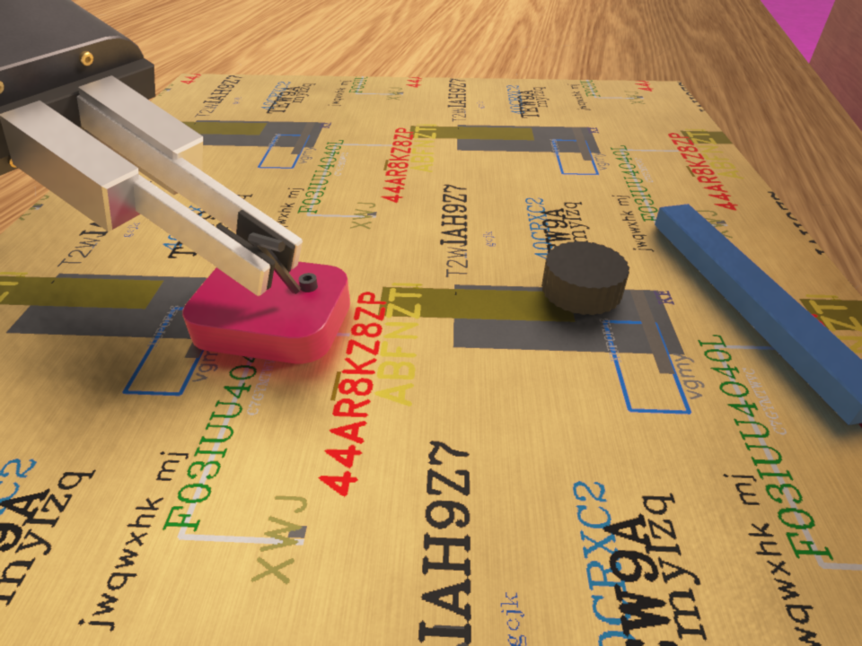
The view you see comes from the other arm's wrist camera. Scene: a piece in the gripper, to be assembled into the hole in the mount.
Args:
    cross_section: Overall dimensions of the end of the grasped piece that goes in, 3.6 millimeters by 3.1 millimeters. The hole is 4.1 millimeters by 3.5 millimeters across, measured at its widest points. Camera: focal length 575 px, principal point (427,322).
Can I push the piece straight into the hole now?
No. Tilt the piece's back end 18 degrees right and 14 degrees to the far side, pivoting on its tip. Roll it 17 degrees counterclockwise, as seen from its back end. Shift the piece 5 mm right and 10 mm to the far side. Then slide it straight in.
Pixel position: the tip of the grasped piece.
(296,290)
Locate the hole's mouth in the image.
(307,278)
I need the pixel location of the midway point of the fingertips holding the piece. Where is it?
(281,268)
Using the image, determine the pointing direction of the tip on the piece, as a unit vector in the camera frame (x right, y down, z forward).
[0.23, 0.49, 0.84]
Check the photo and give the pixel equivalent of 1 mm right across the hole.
2.6
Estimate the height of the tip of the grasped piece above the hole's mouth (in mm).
2 mm
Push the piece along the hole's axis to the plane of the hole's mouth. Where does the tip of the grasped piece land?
(297,295)
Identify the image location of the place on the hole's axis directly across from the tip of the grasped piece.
(306,273)
